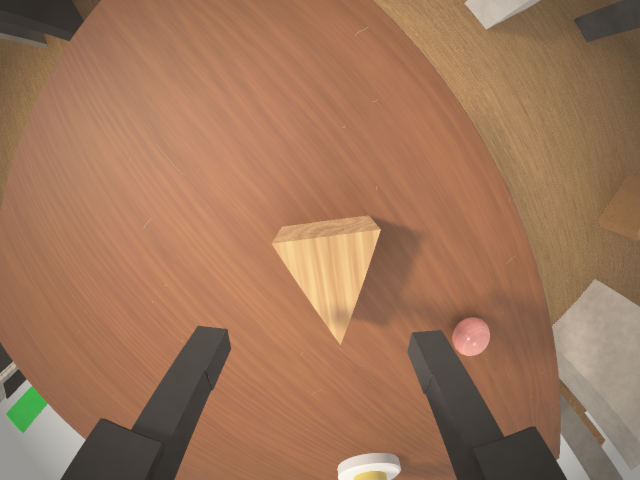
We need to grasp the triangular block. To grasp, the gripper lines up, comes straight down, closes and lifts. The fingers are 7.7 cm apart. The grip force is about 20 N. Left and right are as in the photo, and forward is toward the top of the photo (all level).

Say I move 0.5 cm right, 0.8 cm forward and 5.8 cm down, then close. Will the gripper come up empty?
No.
